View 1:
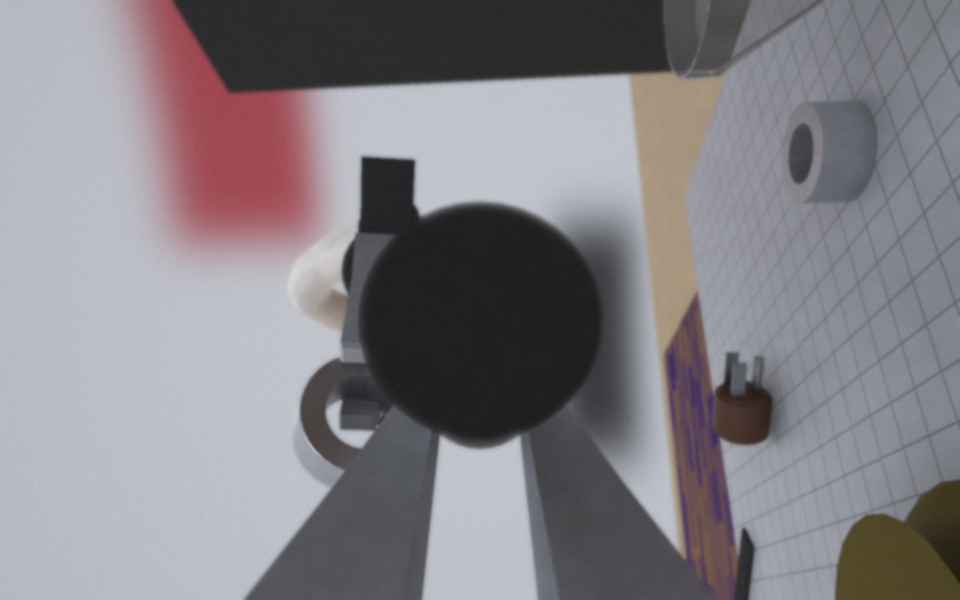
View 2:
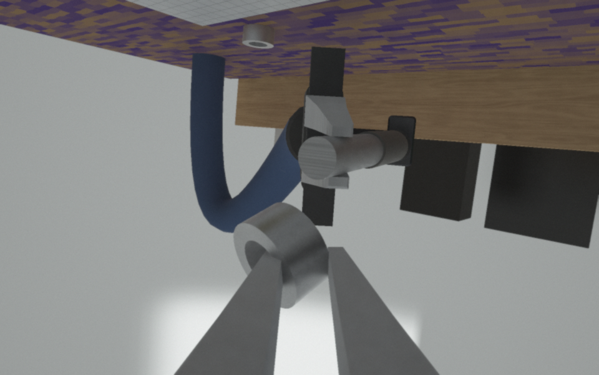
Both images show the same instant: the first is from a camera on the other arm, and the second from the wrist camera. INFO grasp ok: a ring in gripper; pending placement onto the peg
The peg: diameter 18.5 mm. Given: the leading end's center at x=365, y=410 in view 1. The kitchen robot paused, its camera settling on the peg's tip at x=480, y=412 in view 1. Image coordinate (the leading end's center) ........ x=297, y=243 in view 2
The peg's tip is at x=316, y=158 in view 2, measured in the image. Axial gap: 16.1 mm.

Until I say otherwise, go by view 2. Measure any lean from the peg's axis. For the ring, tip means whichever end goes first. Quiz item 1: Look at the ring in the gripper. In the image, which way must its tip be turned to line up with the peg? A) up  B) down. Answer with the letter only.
B
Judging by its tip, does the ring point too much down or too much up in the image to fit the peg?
up
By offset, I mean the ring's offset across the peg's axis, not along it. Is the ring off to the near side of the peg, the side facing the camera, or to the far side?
far
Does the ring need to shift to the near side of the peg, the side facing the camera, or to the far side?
near
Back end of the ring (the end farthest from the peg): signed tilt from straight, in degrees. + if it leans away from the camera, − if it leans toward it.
25°
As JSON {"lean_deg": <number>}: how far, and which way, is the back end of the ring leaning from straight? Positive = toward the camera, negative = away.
{"lean_deg": -25}
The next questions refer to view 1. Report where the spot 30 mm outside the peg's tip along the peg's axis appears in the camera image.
x=480, y=419
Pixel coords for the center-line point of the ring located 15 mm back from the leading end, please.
x=355, y=428
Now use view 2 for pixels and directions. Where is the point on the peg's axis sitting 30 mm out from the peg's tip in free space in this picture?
x=279, y=164
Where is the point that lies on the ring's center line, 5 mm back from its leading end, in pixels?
x=288, y=249
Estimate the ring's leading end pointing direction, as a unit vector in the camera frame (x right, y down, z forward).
[0.72, -0.41, 0.56]
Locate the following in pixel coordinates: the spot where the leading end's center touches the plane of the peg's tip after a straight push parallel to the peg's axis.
x=315, y=233
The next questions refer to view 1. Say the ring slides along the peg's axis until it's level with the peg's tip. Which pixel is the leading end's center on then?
x=354, y=406
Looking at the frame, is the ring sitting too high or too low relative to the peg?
Too high
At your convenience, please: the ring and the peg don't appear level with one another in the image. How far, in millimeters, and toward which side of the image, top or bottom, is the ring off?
Toward the top, 1.8 mm
